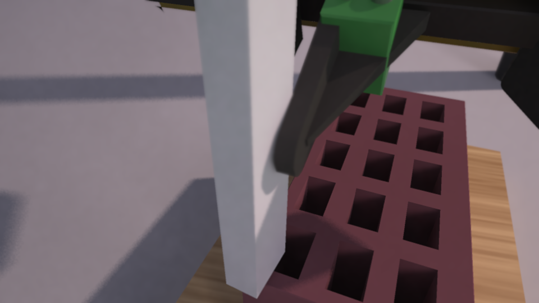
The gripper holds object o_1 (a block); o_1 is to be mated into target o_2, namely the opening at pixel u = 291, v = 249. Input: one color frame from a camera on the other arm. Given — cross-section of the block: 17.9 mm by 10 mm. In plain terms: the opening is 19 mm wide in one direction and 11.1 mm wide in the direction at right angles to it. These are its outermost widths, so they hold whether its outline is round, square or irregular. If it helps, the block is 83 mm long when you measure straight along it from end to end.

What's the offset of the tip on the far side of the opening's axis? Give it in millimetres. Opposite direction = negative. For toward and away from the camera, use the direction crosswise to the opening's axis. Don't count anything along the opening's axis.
-8
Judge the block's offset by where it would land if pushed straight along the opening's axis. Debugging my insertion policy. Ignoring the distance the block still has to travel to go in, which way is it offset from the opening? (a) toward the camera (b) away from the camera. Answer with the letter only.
a
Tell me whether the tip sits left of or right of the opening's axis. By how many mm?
Left, 11 mm
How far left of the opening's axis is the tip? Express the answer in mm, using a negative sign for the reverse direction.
11
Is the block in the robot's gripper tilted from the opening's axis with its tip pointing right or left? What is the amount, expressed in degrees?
0 degrees
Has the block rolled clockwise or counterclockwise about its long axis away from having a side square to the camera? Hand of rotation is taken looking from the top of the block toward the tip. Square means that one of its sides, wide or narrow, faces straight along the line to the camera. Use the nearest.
Clockwise
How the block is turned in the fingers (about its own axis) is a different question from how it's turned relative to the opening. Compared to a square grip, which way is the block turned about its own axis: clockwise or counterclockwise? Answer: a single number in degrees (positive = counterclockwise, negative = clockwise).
-5
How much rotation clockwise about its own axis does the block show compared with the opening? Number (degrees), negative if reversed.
5
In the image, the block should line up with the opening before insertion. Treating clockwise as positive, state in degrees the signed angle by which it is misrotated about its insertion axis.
+5°
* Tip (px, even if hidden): (256, 269)
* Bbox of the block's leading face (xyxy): [231, 245, 280, 296]
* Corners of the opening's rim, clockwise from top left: (285, 223), (316, 233), (298, 279), (263, 267)
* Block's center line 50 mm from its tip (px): (253, 129)
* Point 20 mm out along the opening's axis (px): (293, 205)
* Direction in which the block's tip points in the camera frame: [0.00, 0.80, 0.60]
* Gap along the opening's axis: 1 mm
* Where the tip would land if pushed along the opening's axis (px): (257, 271)
